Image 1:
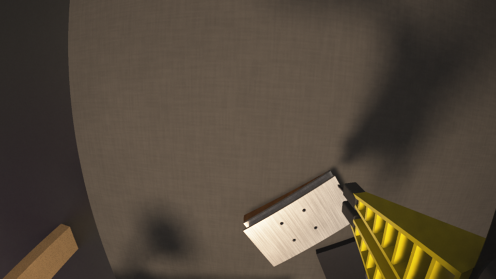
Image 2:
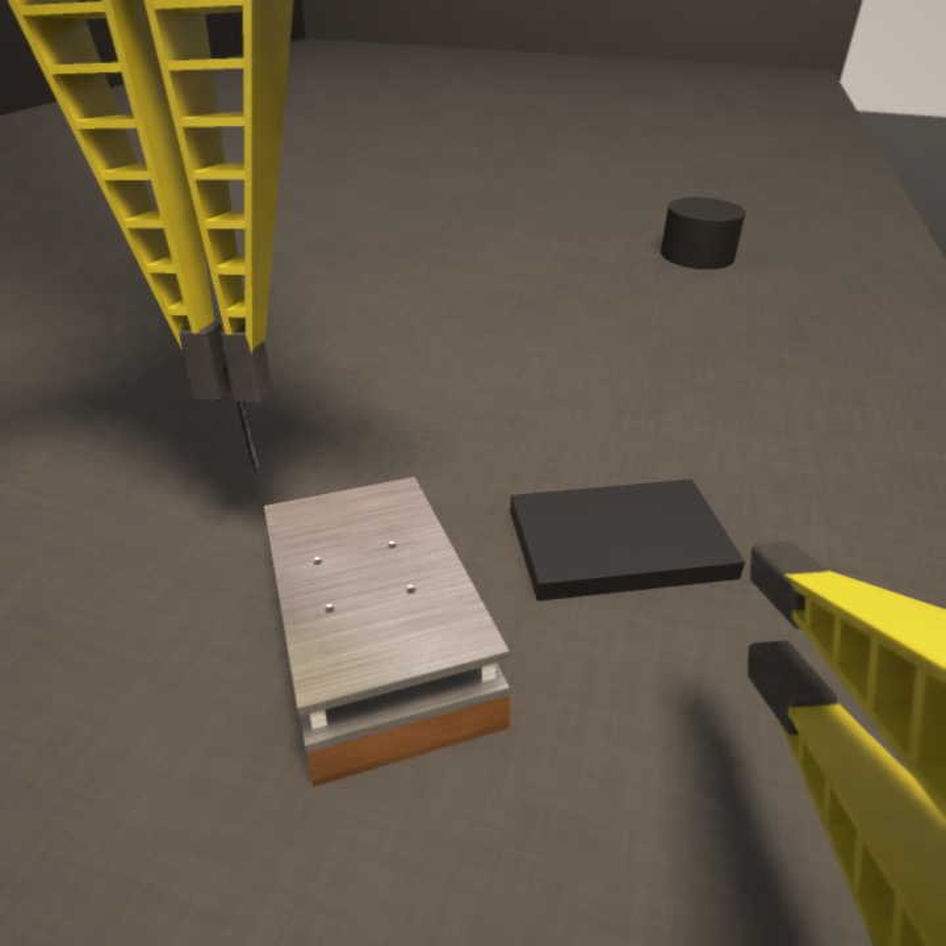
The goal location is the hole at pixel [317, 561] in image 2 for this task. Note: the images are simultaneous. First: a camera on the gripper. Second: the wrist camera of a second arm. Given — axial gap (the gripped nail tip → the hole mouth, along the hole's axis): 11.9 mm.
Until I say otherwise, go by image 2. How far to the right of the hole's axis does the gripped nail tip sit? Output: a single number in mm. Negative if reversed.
-10.9
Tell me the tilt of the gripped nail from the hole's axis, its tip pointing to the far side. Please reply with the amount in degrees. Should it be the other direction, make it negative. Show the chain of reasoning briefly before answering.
If it were straight, the gripped nail would be seen about 62° from end-on
It's seen about 63° from end-on
Its tail end leans 63 - 62 = 1° to the far side, so its tip points to the near side
So: -1
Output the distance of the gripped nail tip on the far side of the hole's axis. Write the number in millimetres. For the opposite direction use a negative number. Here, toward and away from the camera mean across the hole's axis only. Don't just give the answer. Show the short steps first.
Image 2: tip at (257, 473), hole at (317, 561)
Image 1: tip at (337, 184), hole at (304, 210)
Let g be the gap along the axis, d the offset away from image 2's camera, and s the offset to the right in image 2
s ≈ -10.9 mm
In image 2 it looks 26.4 mm out along the axis: 0.81 g + 0.58 d + 0.02 s = 26.4
In image 1 it looks 27.3 mm across the axis (right is positive): 0.99 d + 0.14 s = 27.3
Solving: g = 12.0 mm, d = 29.1 mm
So: 29.1
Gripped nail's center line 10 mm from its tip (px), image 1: (342, 189)
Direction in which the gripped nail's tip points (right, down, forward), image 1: [-0.02, -0.20, 0.98]
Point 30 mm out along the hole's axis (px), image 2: (300, 456)
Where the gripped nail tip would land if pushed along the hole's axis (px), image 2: (264, 509)
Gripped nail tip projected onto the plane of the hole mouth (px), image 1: (332, 178)
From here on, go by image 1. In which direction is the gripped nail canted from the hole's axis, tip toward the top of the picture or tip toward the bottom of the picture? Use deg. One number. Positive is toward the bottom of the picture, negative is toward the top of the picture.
3
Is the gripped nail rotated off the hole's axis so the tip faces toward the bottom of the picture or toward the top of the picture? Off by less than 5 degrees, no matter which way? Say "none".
none
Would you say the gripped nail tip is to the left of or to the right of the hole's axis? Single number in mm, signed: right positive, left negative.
18.7
